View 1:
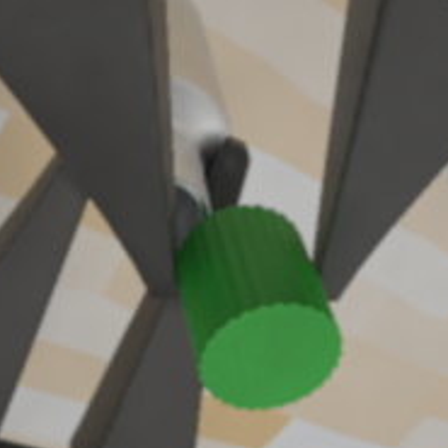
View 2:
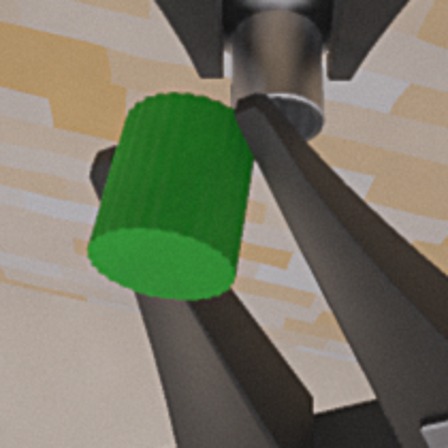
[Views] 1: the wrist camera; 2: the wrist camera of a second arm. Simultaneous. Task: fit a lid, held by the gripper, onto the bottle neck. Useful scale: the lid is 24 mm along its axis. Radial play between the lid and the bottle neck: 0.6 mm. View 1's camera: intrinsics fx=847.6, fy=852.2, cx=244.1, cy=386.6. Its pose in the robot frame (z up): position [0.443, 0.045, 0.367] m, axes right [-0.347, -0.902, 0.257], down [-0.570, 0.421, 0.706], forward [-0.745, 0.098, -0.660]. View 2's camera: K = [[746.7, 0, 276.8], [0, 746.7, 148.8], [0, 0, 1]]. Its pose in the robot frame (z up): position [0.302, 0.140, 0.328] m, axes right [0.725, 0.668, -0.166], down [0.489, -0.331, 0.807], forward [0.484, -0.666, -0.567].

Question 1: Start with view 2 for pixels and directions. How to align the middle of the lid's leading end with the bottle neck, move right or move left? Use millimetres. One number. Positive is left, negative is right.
-14
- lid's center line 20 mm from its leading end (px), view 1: (265, 341)
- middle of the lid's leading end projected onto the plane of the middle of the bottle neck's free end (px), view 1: (237, 250)
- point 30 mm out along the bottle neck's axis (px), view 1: (173, 328)
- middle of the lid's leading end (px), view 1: (239, 259)
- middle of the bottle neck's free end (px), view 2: (277, 123)
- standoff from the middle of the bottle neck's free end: 3 mm
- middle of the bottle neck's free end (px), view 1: (162, 219)
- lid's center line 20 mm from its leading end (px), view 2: (167, 242)
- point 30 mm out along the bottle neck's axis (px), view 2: (278, 293)
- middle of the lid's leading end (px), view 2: (191, 135)

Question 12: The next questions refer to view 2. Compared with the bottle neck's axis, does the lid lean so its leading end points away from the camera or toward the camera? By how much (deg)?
away, 3°

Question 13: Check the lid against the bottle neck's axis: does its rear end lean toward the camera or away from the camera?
toward
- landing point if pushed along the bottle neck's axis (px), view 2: (192, 121)

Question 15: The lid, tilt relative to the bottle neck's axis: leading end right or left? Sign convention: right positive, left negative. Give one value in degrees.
7

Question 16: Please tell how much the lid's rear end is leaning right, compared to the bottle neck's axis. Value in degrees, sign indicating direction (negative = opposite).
-7

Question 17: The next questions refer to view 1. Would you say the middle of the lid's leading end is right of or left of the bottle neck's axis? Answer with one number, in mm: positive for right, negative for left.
12

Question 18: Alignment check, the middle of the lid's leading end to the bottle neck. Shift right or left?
left
